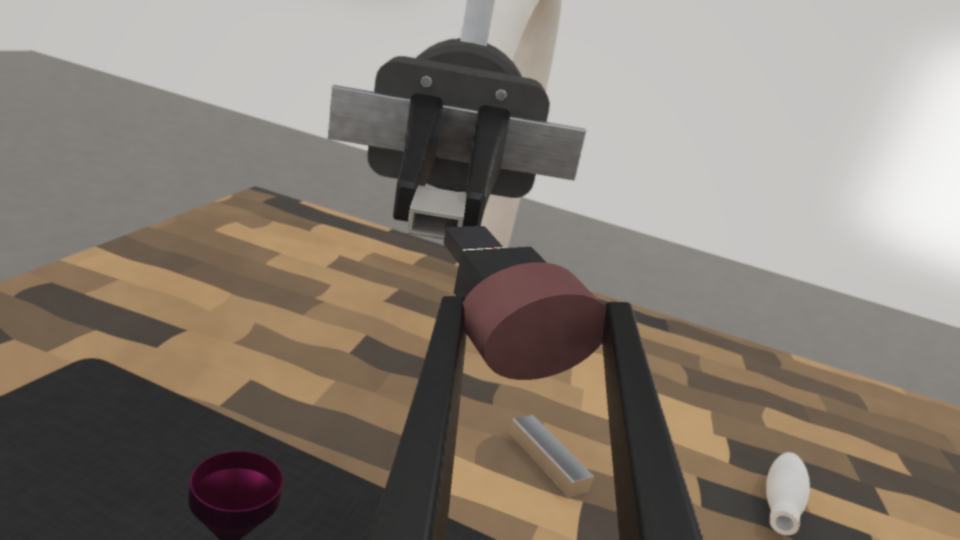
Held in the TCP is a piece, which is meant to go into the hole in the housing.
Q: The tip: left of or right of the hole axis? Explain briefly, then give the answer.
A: Tip at [463, 233], hole at [434, 225]
Gap along the axis ≈ 3.0 mm
Pushed straight in, it lands at [464, 230]
Its miss has a component of 29.5 px right
Scale that way ≈ 3.45 px/mm
Offset = 29.5 / 3.45 = 8.6 mm
So: right

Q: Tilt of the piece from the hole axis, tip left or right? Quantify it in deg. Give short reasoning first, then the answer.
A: Tip at [463, 233]
50 mm back along its center line: [548, 337]
If it were straight, that would be at [454, 311]
The difference has a component of 100.2 px right
At about 4.44 px/mm, that's 100.2 / 4.44 = 22.6 mm
Its back end leans asin(22.6 / 50) = 27° that way, so its tip points left
So: left, 27°

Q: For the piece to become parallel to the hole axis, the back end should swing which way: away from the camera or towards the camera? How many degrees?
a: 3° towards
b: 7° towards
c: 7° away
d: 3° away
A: b

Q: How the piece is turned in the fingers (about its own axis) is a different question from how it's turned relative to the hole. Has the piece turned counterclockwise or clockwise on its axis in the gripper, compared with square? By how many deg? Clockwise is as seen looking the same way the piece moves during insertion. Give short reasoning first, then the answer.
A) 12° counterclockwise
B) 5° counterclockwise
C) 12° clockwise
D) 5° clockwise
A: Across its tip, its midline runs from [444, 234] to [481, 232]
Square in the fingers, that would run from [444, 238] to [482, 229]
So it's rolled about 12° clockwise
So: C
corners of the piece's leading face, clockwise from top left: [446, 227], [483, 225], [480, 240], [443, 241]
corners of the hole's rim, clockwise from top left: [414, 212], [458, 219], [455, 237], [411, 230]
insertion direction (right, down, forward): [0.02, -0.39, 0.92]
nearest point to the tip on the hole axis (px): [434, 228]
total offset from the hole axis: 8.5 mm
